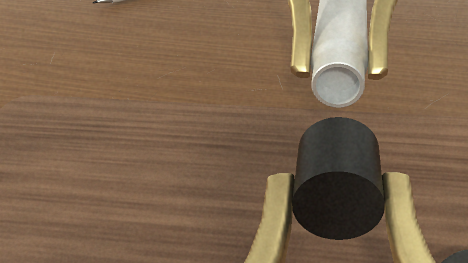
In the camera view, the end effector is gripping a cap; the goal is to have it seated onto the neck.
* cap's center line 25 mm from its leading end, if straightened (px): (335, 207)
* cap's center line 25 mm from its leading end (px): (338, 205)
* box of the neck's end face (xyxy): [311, 62, 364, 108]
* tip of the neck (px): (337, 86)

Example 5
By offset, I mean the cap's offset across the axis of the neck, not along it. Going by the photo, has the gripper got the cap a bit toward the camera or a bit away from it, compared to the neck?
A bit toward the camera, 2.0 mm.

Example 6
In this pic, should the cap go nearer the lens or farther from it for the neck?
Farther
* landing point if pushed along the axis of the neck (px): (341, 81)

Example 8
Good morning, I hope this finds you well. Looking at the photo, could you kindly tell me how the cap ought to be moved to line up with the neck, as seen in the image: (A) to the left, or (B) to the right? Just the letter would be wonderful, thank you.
A

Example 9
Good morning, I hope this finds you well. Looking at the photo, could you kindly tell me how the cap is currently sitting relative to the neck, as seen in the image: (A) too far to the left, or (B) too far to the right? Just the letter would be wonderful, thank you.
B
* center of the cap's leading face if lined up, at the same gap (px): (333, 154)
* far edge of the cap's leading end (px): (336, 181)
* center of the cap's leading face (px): (338, 150)

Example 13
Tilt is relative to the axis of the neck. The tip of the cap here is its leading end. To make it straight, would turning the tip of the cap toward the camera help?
Yes

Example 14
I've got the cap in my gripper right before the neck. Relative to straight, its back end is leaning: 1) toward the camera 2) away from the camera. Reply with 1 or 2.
1
